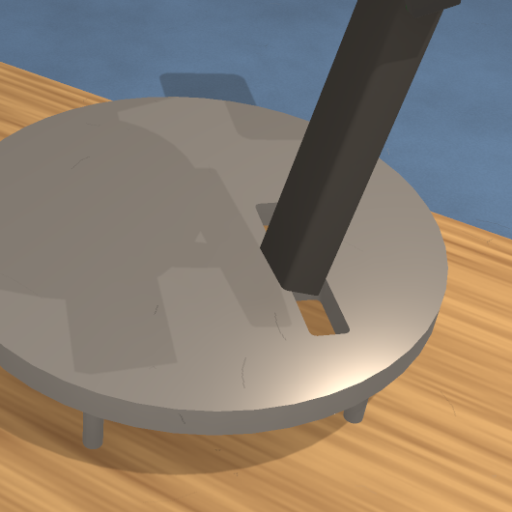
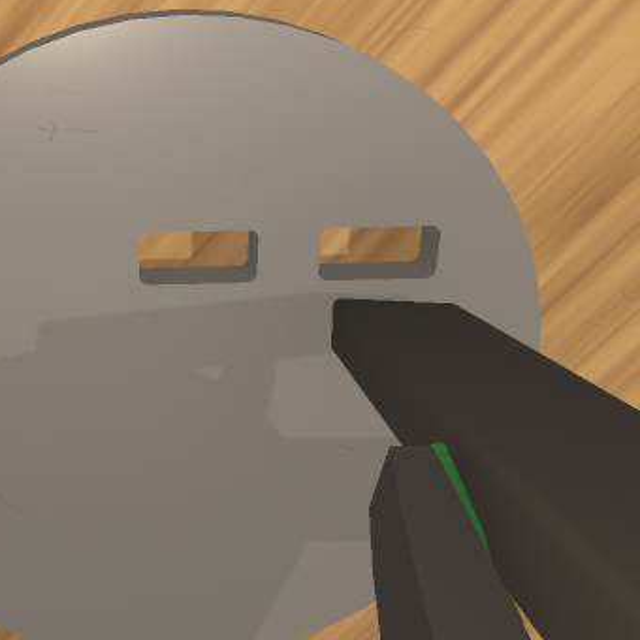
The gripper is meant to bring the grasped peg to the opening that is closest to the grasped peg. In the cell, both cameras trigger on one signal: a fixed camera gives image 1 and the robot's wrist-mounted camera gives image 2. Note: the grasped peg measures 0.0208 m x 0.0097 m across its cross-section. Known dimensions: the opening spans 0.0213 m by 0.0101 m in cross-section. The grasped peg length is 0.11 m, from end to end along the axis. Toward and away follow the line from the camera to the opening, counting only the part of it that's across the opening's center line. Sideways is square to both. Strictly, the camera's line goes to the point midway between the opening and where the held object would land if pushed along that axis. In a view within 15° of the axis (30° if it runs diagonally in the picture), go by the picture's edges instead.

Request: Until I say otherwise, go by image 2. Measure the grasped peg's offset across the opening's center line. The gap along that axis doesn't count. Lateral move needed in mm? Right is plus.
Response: 6 mm
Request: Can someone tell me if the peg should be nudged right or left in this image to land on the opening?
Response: It should be nudged right.
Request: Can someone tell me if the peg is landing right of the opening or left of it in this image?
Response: It's landing left of it.
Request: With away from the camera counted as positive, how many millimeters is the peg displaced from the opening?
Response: 7 mm
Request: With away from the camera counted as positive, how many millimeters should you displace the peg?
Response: -7 mm
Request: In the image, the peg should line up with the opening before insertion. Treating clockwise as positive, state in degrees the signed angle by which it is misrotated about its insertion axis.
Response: +1.6°
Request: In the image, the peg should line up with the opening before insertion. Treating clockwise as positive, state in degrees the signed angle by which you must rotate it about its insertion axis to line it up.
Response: -1.6°
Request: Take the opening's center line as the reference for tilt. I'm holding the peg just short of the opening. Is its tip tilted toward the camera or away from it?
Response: Away from the camera.
